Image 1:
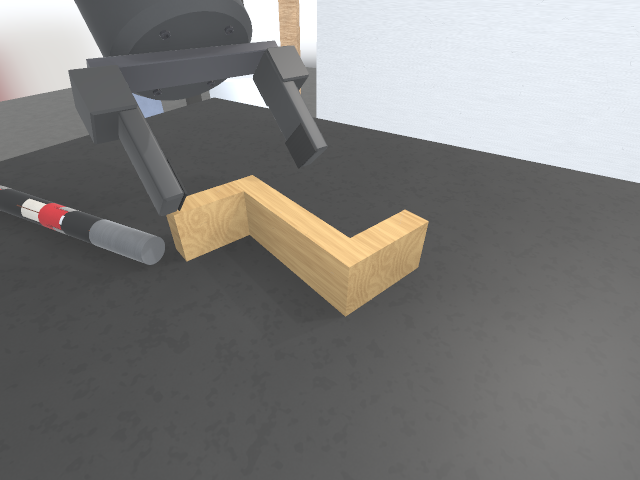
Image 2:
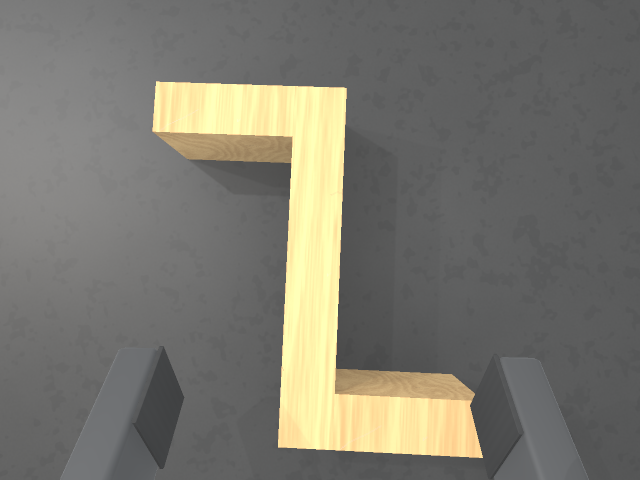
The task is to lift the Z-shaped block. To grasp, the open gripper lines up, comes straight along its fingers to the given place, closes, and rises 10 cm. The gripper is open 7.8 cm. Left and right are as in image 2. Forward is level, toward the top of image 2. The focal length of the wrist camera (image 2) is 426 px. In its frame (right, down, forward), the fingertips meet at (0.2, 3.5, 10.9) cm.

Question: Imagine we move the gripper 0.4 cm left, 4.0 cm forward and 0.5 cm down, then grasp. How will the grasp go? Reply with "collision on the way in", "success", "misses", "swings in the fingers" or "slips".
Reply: success

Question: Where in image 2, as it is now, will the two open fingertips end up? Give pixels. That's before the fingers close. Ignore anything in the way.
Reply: (170, 222) and (455, 227)

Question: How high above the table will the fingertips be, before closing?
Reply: 3.5 cm
